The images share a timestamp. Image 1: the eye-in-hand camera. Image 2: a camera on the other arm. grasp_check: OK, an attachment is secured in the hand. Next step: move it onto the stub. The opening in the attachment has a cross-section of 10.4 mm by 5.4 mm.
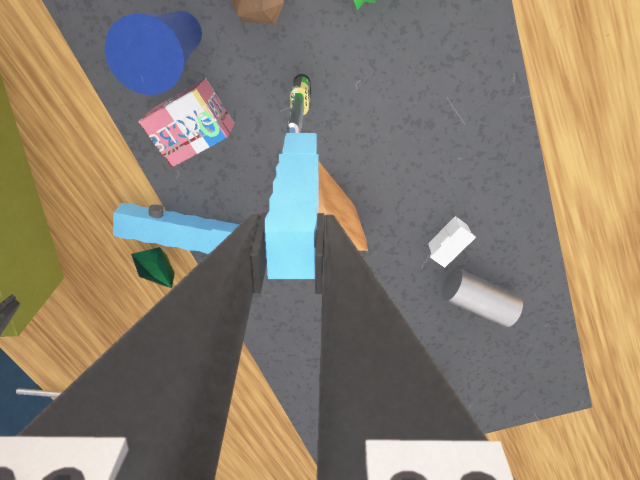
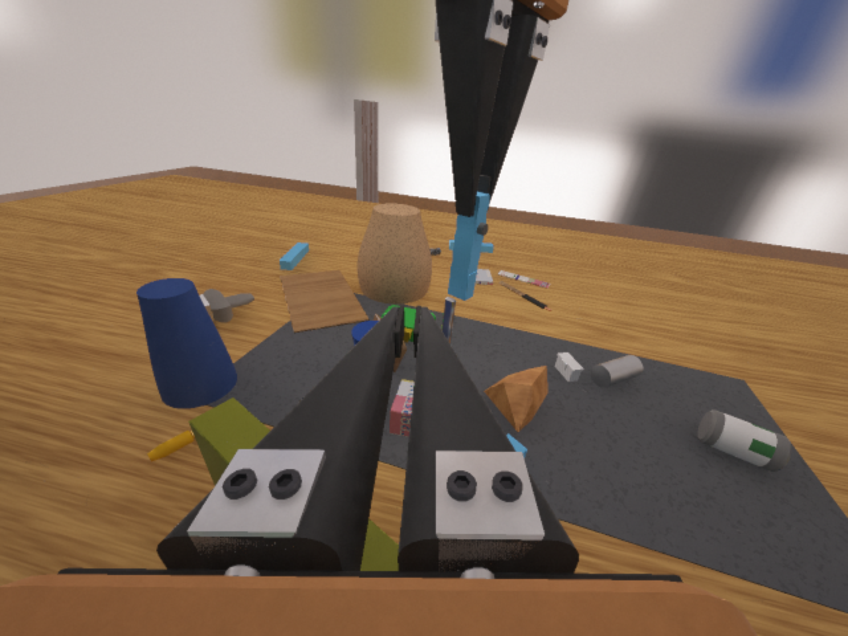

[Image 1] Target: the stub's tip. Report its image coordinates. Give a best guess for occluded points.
[292, 136]
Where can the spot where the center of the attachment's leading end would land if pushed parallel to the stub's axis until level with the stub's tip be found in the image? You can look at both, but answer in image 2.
[459, 299]
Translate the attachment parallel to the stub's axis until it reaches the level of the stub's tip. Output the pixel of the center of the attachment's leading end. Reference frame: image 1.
[302, 150]
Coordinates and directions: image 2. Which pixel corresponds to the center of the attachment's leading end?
[460, 295]
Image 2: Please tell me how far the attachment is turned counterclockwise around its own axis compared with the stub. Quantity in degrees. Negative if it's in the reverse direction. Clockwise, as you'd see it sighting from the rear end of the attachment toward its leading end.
-2
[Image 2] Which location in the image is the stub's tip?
[450, 298]
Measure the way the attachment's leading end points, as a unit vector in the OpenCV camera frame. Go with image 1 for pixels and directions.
[0.00, -0.49, 0.87]
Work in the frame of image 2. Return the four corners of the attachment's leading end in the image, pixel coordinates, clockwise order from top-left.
[447, 293], [455, 289], [473, 296], [465, 301]
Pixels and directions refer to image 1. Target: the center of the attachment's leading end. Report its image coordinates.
[301, 153]
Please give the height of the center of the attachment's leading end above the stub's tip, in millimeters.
4.1
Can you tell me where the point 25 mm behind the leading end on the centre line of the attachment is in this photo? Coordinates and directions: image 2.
[464, 265]
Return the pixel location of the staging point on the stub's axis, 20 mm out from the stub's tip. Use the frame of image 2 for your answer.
[453, 275]
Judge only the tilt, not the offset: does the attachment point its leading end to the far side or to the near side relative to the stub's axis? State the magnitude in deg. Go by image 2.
0°
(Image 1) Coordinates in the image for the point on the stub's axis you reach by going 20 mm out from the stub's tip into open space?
[289, 154]
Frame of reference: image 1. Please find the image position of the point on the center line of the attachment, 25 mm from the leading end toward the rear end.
[298, 179]
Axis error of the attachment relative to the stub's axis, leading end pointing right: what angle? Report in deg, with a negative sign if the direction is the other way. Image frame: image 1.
-1
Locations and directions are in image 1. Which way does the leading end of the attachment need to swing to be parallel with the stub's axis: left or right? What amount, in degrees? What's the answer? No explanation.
1° right
